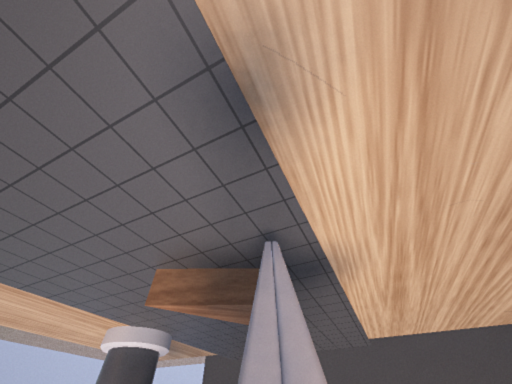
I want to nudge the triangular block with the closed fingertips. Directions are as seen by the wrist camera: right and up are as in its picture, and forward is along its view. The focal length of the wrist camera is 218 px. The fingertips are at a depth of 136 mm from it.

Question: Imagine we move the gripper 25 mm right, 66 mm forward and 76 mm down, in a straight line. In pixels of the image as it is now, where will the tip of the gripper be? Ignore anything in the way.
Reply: (293, 308)

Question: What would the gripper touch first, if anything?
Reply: Nothing
